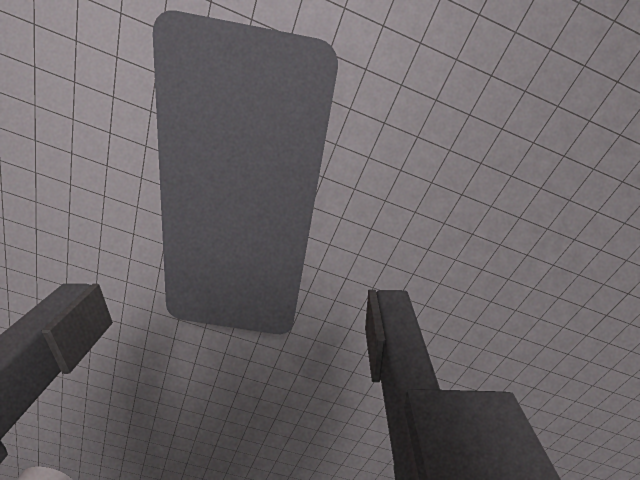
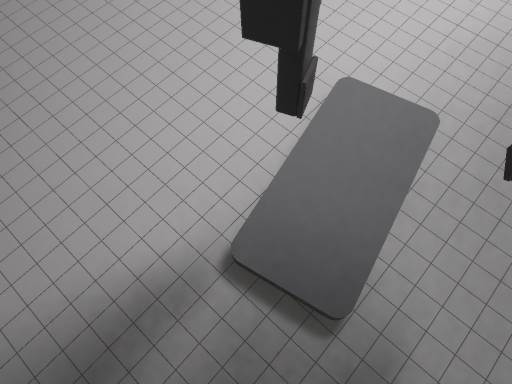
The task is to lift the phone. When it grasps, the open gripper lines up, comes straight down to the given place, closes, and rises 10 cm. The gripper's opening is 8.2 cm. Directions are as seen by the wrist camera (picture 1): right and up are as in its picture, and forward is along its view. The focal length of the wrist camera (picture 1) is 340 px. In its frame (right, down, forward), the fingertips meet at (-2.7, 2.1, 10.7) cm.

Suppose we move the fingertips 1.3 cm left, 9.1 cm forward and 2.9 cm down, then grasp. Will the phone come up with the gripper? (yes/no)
no
